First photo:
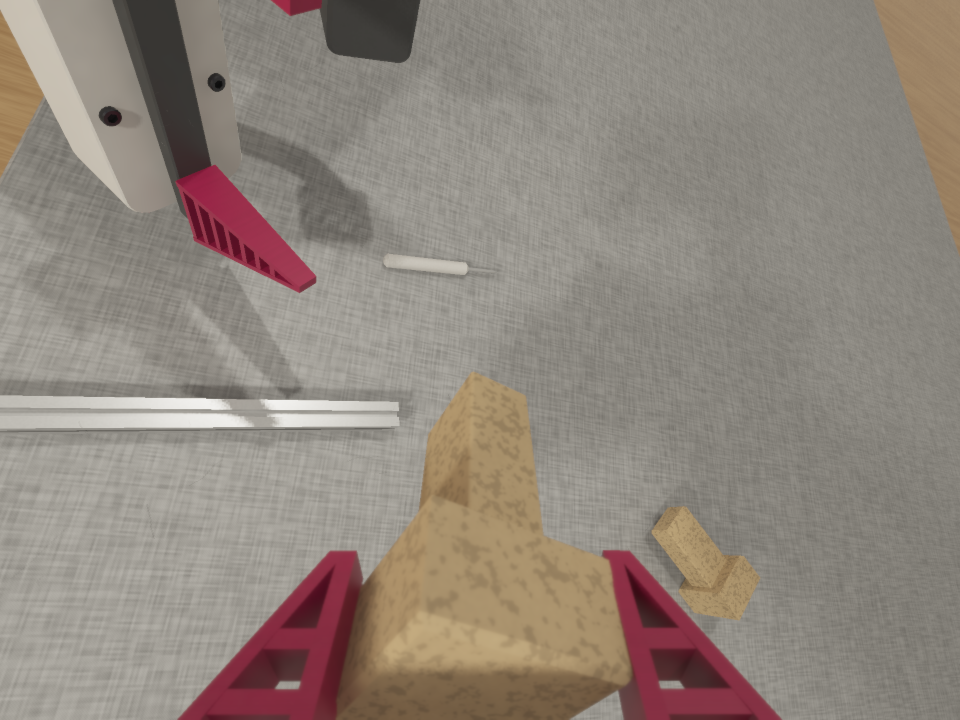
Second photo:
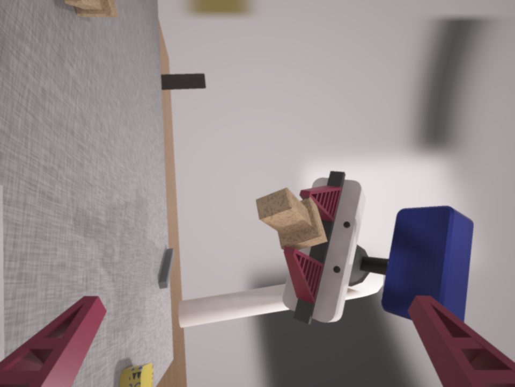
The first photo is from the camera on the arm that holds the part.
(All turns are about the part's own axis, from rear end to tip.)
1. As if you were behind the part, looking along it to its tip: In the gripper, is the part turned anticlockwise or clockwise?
clockwise
